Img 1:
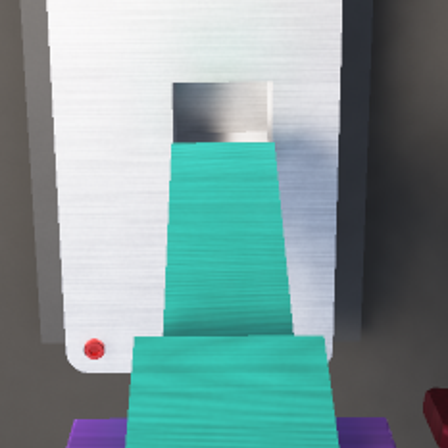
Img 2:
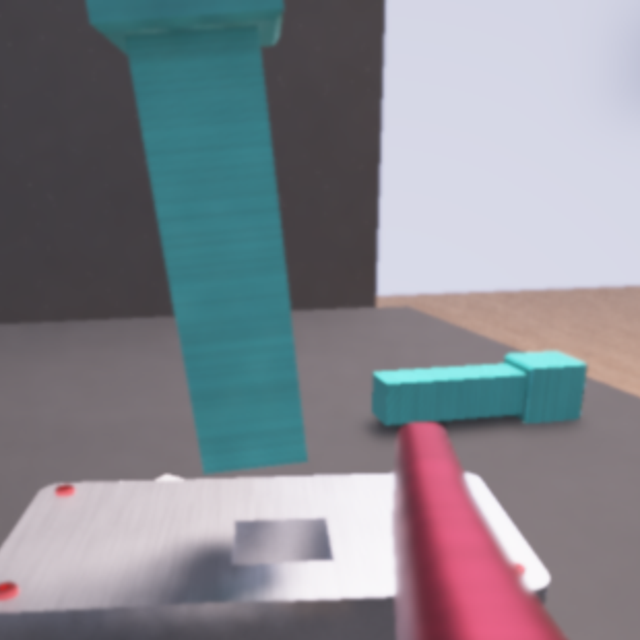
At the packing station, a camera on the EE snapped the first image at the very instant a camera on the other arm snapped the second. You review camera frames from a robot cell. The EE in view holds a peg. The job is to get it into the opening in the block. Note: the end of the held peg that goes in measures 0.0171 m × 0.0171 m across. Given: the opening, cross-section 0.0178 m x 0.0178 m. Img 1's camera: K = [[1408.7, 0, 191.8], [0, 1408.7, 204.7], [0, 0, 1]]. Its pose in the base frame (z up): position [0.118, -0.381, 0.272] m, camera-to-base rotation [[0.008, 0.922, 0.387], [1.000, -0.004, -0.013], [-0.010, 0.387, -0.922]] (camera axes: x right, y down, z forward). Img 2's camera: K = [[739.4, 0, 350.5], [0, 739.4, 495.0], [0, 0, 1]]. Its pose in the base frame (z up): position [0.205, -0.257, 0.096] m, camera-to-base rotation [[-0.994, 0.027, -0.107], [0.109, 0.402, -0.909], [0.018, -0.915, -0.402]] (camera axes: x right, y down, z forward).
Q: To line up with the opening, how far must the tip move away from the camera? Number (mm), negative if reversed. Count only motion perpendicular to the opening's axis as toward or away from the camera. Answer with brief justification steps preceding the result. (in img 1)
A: Img 1: tip at (223,188), opening at (222,129)
Img 2: tip at (256,450), opening at (282,539)
Let g be the gap along the axis, d the offset away from img 1's camera, and s the offset to the right in img 1
s ≈ -0.2 mm
In img 1 it looks 9.8 mm out along the axis: 0.34 g + 0.94 d = 9.8
In img 2 it looks 15.7 mm out along the axis: 0.89 g - 0.02 d - 0.46 s = 15.7
Solving: g = 17.6 mm, d = 4.0 mm
Answer: -4.0

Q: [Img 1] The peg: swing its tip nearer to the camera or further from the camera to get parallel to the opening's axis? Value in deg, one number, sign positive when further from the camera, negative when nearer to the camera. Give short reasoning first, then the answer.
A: If it were straight, the peg would be seen about 22° from end-on
It's seen about 28° from end-on
Its rear end leans 28 - 22 = 6° further from the camera, so its tip points nearer to the camera
Answer: 6
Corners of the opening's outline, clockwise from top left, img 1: (172,82), (272,81), (271,175), (173,176)
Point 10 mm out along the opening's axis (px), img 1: (223,149)
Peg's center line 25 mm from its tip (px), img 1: (225,264)
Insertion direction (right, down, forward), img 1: [0.01, -0.39, 0.92]
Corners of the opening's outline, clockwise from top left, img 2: (234,520), (326,517), (334,561), (231,565)
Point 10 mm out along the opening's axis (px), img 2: (281,489)
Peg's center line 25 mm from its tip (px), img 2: (235,304)
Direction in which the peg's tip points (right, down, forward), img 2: [0.08, 0.91, 0.41]
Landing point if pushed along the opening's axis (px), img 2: (259,540)
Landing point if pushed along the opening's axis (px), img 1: (222,151)

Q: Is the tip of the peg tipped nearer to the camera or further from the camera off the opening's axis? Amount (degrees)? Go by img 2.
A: 0°
